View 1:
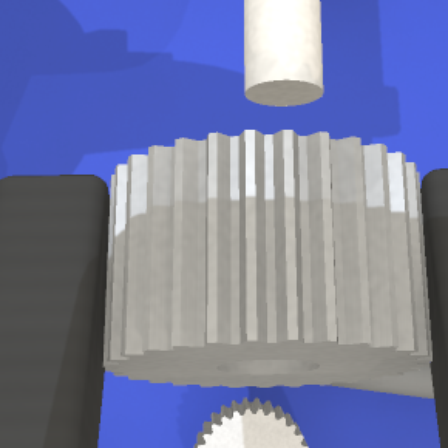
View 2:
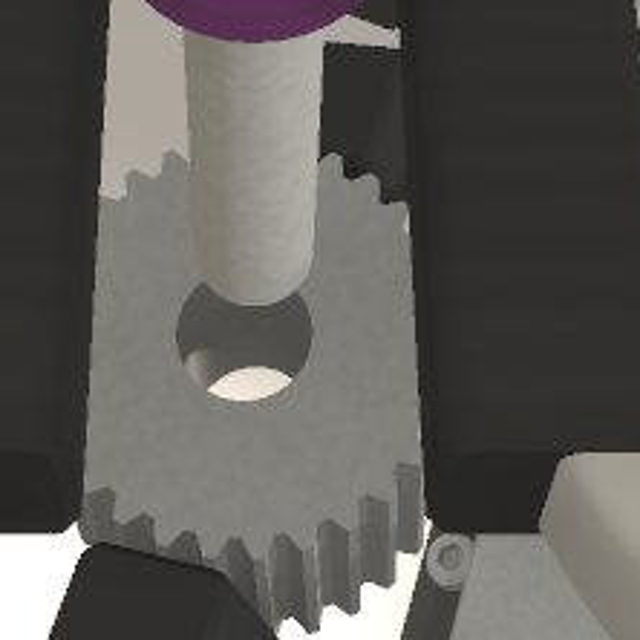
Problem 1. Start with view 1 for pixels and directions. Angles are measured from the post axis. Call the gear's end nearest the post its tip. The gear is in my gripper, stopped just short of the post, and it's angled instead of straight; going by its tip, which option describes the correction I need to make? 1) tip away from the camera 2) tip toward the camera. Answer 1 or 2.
2
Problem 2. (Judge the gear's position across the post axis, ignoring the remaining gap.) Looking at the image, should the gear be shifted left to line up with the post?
No
